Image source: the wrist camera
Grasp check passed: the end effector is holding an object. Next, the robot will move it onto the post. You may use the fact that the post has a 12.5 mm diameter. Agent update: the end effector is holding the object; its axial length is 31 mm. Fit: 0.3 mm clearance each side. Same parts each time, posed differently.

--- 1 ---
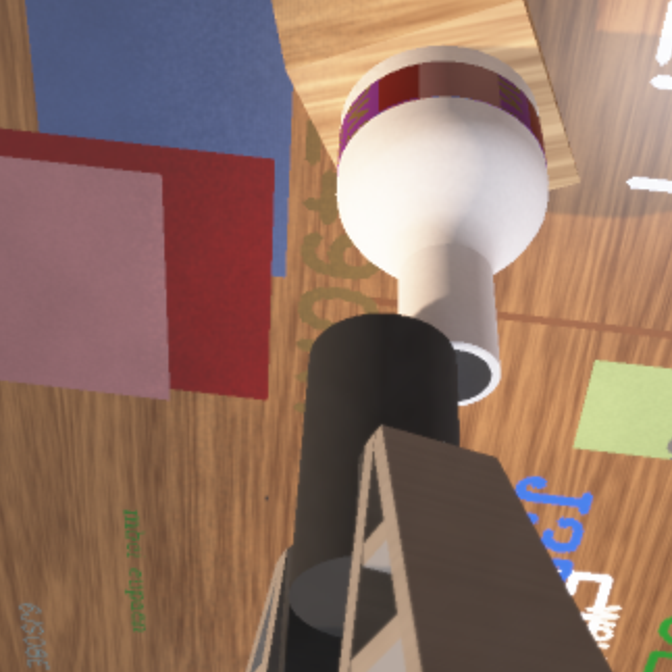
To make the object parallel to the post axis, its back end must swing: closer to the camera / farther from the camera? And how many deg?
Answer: 0°
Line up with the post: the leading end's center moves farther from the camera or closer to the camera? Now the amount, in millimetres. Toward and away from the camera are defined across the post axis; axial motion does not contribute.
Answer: 3 mm farther
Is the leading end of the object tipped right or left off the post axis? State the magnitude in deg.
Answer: 0°
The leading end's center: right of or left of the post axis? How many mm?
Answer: 8 mm left
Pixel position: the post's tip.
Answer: (449, 376)
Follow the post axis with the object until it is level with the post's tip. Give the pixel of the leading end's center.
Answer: (382, 359)

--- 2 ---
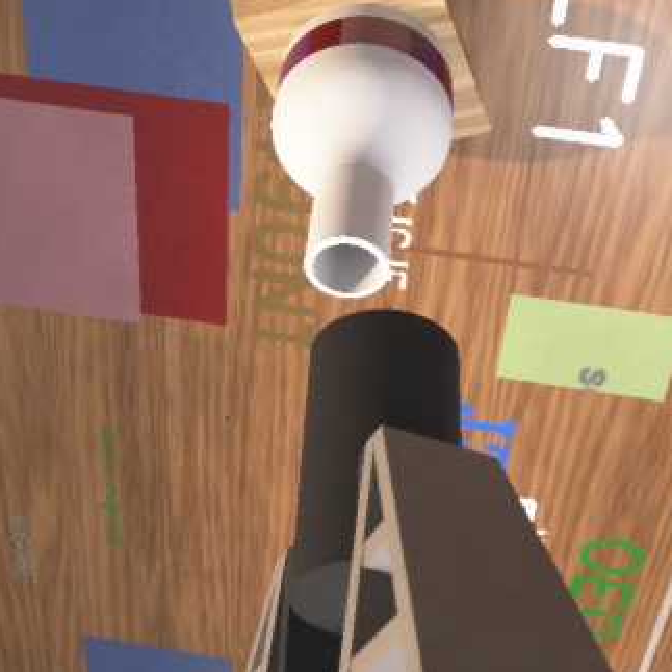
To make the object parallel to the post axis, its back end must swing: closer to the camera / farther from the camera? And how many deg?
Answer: 3° closer
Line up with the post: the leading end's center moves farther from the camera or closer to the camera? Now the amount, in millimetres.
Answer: 14 mm farther
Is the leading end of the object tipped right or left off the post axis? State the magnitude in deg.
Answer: 2° left
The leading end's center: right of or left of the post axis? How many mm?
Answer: 6 mm right
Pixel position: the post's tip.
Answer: (346, 269)
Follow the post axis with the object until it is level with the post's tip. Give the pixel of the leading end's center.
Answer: (395, 200)
